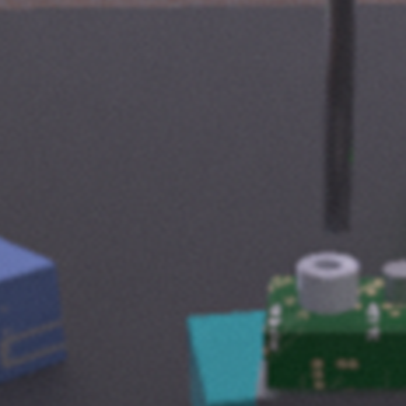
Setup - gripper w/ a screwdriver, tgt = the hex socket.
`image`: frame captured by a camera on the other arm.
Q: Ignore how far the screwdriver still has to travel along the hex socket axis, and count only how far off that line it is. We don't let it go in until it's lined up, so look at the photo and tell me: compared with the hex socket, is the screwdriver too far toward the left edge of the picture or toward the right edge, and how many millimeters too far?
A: Toward the right edge, 1.5 mm
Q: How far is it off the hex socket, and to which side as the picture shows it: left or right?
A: 1.5 mm to the right
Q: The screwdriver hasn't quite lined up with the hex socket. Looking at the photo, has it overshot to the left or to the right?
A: It has overshot to the right.
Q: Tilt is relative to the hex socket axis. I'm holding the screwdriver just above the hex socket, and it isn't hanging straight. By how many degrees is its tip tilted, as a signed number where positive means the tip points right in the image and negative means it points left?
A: -2°
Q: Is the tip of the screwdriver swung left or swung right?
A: It's swung left.
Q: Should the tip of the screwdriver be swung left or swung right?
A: It should be swung right.
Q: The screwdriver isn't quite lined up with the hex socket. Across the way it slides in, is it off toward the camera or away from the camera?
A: away
